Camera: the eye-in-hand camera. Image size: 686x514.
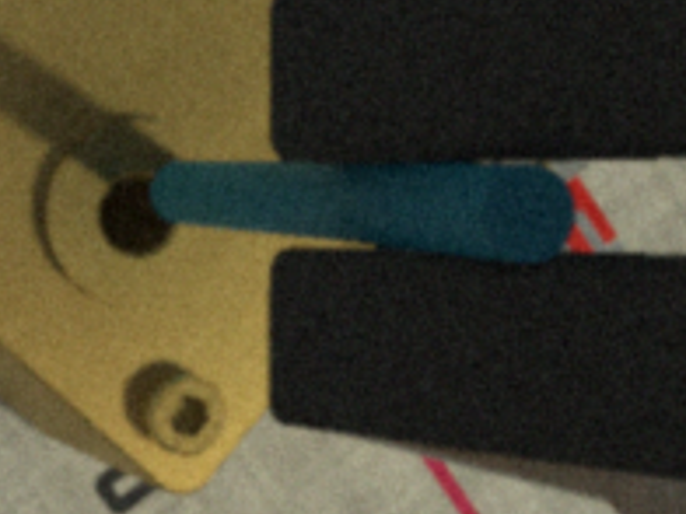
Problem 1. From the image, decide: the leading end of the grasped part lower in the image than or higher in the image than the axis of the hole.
Higher
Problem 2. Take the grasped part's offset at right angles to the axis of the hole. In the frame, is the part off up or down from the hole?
up
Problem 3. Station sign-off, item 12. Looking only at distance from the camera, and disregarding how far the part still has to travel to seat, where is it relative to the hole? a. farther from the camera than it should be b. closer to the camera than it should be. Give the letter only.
a
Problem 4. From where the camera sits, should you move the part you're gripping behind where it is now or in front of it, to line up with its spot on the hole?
In front
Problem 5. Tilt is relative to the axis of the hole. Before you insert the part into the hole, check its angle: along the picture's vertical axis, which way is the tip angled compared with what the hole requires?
Up
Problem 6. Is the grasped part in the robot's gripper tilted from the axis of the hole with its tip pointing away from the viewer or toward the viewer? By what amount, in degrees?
Toward, 1 degree
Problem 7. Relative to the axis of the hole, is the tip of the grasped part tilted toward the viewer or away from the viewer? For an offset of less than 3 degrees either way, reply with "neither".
neither
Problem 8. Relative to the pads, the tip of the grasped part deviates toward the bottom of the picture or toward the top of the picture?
Up
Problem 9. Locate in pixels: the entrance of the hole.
(138,214)
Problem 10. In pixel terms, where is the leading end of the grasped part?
(181,192)
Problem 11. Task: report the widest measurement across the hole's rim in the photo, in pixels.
78 px
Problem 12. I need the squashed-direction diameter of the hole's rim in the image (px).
75 px
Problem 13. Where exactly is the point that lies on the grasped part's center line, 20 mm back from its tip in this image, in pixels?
(296,199)
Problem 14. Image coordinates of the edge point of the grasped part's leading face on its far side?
(212,192)
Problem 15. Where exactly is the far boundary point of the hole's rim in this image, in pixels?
(176,214)
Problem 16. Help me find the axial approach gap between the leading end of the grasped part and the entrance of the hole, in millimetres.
1.4 mm
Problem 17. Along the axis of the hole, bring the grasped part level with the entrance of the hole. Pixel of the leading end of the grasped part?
(174,192)
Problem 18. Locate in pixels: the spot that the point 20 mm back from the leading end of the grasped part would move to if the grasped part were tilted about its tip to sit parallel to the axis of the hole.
(292,190)
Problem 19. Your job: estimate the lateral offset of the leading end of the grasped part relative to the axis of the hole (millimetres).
3.4 mm
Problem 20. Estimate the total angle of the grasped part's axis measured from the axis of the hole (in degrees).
2 degrees
